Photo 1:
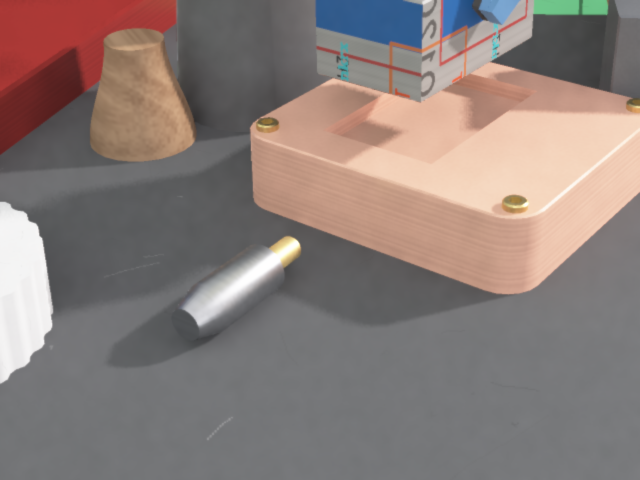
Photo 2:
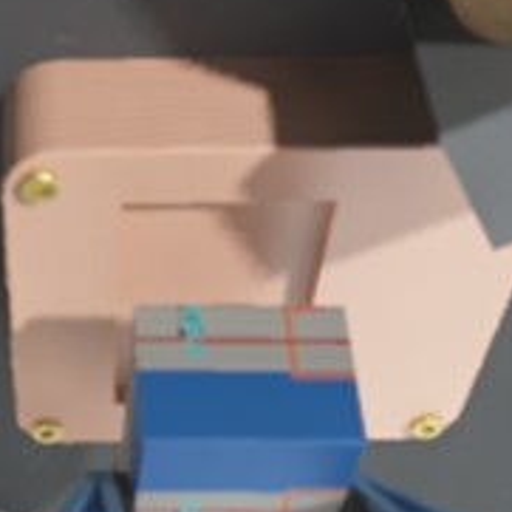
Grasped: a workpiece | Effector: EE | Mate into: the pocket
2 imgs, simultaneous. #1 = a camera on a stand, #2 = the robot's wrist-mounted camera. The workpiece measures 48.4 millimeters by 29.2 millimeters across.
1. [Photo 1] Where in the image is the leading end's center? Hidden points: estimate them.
[427, 56]
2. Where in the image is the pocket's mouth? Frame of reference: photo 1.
[433, 110]
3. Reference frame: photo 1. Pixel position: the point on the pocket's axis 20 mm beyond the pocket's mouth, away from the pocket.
[436, 34]
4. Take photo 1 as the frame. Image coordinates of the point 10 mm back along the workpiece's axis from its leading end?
[428, 16]
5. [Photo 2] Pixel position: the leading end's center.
[219, 403]
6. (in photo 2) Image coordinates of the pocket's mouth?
[214, 313]
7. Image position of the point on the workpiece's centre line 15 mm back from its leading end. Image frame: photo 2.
[226, 486]
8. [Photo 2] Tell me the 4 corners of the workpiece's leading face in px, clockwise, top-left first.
[137, 303], [340, 305], [287, 484], [120, 483]
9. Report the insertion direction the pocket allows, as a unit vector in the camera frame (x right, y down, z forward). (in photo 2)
[0.00, -0.80, 0.60]
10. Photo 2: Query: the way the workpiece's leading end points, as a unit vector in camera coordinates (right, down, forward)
[0.01, -0.80, 0.60]
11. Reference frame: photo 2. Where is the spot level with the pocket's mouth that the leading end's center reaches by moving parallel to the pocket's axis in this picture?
[211, 325]
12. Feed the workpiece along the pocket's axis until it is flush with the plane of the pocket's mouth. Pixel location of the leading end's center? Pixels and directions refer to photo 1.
[425, 114]
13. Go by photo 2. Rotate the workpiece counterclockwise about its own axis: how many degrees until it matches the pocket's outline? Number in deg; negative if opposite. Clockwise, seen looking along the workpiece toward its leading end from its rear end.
1.3
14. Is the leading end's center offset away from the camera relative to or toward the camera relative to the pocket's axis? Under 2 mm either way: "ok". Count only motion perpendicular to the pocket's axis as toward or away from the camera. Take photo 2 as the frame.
Away
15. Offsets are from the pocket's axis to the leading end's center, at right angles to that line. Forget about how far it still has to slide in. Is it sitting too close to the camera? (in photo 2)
No
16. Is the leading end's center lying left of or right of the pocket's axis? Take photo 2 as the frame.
Left
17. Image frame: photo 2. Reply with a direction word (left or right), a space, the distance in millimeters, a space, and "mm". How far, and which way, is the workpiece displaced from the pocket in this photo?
left 0.7 mm
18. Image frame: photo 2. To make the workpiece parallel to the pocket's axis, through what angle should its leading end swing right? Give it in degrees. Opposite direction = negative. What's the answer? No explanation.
-0.7
